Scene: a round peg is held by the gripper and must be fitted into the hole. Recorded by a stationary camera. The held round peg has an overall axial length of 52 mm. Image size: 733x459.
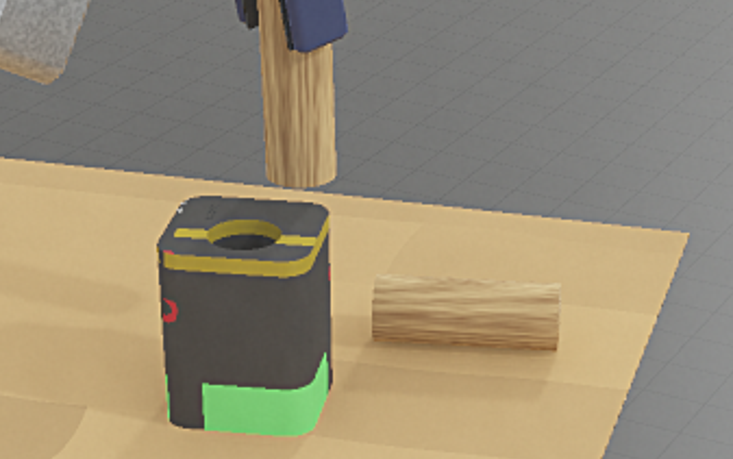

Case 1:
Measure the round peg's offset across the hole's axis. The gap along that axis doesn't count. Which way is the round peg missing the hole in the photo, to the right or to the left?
It's missing it to the right.
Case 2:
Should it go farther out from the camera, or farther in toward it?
Farther in toward the camera, 39 mm.
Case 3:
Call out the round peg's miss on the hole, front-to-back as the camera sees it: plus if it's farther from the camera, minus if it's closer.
+39 mm
